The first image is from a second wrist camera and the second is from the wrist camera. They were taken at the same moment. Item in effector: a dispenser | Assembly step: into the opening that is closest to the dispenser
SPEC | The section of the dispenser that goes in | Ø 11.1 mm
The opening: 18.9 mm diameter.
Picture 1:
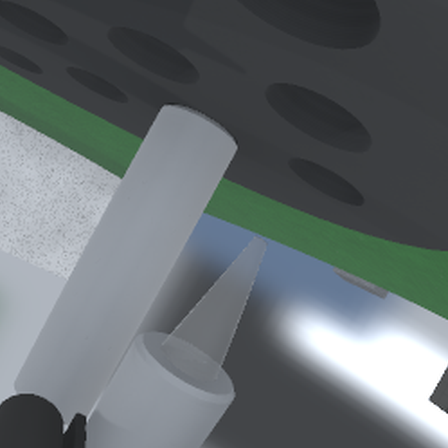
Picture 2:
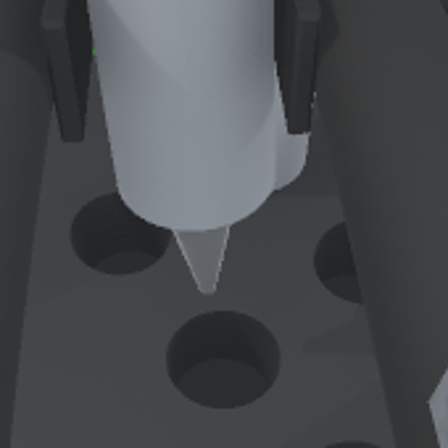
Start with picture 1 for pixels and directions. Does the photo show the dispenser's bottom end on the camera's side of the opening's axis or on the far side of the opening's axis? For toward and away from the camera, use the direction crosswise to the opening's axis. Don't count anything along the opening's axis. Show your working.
Picture 1: tip at (261, 239), opening at (317, 118)
Picture 2: tip at (207, 288), opening at (223, 358)
Let g be the gap along the axis, d the offset away from picture 1's camera, and s the offset to the right in picture 1
s ≈ 1.0 mm
In picture 1 it looks 21.1 mm out along the axis: 0.93 g + 0.36 d = 21.1
In picture 2 it looks 10.7 mm out along the axis: 0.37 g + 0.85 d - 0.38 s = 10.7
Solving: g = 21.2 mm, d = 3.8 mm
Final answer: far side

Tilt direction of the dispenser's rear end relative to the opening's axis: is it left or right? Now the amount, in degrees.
left, 1 degree

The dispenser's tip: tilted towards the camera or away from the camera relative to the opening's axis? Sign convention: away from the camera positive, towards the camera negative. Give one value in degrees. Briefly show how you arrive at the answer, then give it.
If it were straight, the dispenser would be seen about 84° from end-on
It's seen about 94° from end-on
Its rear end leans 94 - 84 = 10° away from the camera, so its tip points towards the camera
Final answer: -10
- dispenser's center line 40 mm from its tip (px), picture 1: (144, 431)
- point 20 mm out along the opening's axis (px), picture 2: (224, 310)
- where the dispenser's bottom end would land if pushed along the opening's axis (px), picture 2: (208, 341)
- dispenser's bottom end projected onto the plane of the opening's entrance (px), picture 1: (319, 129)

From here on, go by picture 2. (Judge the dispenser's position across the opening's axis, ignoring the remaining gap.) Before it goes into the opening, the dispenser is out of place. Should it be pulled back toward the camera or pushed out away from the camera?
Pulled back

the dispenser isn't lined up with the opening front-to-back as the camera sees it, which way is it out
back, away from the camera
